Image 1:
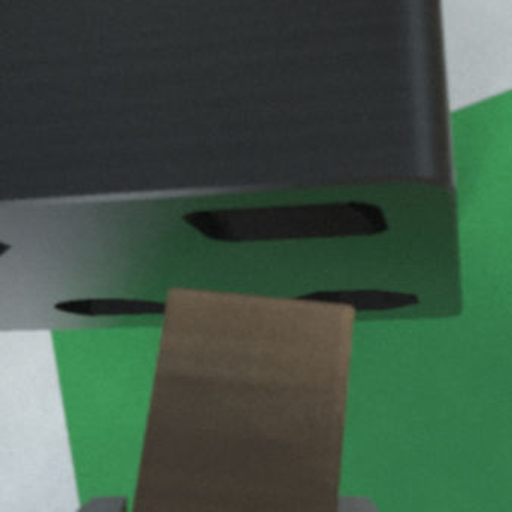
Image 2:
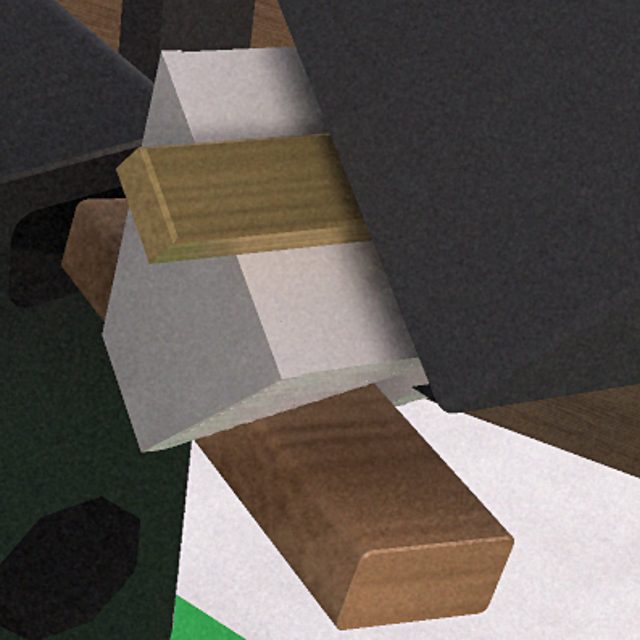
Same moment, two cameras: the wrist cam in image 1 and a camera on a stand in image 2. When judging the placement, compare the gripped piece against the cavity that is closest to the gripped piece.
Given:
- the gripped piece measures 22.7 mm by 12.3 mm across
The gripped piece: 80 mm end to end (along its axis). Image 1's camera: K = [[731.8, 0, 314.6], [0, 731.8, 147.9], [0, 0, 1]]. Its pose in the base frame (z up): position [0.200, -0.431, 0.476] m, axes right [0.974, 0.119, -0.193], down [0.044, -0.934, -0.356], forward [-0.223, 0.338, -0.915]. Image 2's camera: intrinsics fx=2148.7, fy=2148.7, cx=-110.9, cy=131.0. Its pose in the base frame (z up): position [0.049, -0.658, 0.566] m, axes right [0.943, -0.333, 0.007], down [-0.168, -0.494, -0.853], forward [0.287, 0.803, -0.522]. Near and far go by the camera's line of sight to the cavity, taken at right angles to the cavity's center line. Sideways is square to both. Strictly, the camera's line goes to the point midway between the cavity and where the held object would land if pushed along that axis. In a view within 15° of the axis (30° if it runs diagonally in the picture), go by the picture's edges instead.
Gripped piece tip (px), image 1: (263, 302)
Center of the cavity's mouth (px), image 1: (287, 223)
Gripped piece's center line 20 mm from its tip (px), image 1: (242, 473)
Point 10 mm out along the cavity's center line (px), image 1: (287, 292)
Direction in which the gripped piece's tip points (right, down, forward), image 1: [0.10, -0.94, 0.34]
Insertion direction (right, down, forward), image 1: [0.00, -0.93, 0.36]
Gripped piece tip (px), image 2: (134, 231)
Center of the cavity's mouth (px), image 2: (89, 243)
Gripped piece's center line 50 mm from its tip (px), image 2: (302, 434)
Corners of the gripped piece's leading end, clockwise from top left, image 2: (77, 198), (210, 195), (189, 264), (58, 269)
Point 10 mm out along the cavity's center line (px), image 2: (122, 276)
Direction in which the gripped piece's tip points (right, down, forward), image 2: [-0.35, -0.49, 0.80]
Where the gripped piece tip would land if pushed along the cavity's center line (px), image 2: (89, 189)
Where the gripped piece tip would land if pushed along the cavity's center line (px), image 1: (266, 204)
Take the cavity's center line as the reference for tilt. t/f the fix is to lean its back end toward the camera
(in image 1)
true
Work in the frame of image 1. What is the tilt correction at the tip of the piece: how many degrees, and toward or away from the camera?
2° away from the camera
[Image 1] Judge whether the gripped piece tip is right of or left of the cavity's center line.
Left
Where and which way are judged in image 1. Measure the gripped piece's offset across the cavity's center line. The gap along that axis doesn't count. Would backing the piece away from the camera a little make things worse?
No
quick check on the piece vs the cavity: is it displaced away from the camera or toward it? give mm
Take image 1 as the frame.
toward the camera, 9.8 mm
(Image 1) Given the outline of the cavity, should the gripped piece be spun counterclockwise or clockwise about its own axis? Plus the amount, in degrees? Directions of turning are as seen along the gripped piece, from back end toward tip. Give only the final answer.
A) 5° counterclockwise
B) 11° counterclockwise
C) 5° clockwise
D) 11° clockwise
B
